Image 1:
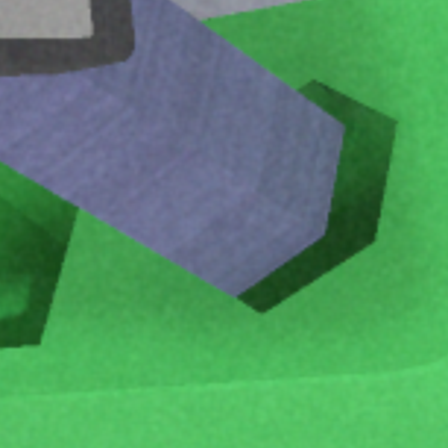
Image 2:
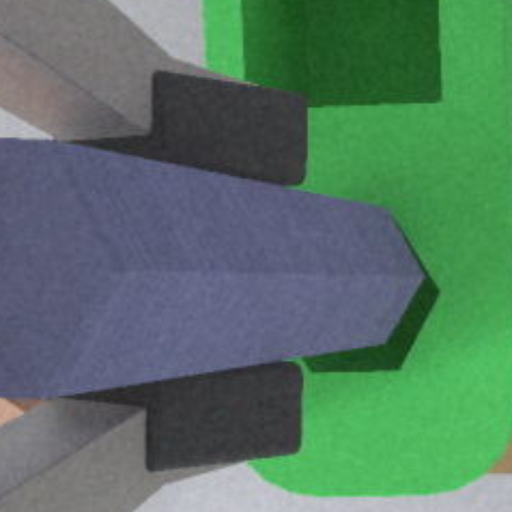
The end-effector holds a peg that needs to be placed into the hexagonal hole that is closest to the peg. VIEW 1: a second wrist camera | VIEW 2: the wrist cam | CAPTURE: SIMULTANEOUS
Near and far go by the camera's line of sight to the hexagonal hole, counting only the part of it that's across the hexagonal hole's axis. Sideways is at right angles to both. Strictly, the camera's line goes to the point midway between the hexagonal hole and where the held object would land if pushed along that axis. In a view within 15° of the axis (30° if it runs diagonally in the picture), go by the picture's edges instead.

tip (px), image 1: (256, 189)
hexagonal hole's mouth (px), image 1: (288, 192)
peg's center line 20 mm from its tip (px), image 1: (100, 87)
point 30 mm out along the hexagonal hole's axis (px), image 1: (77, 0)
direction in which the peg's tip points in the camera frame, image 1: [0.59, 0.47, 0.66]
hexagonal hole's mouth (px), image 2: (351, 294)
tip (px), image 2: (348, 274)
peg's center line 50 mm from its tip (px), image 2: (188, 271)
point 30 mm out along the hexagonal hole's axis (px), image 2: (292, 317)
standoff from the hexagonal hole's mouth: 1 mm
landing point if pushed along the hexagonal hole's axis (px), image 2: (350, 274)
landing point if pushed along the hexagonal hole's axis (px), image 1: (263, 196)

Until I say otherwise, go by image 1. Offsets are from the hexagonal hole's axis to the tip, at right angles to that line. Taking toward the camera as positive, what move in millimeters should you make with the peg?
2 mm

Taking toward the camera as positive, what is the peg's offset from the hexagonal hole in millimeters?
-2 mm

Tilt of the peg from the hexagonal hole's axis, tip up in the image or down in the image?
up

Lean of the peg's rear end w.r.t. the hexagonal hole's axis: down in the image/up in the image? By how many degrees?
down, 6°

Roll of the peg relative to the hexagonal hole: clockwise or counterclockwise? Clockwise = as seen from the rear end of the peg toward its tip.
clockwise

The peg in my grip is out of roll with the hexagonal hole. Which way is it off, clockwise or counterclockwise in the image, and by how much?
Clockwise, by 3°.

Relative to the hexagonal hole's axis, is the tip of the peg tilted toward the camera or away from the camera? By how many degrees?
toward, 1°

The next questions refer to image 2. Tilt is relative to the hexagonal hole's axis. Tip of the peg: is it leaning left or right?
Right.

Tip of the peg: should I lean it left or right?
Left.
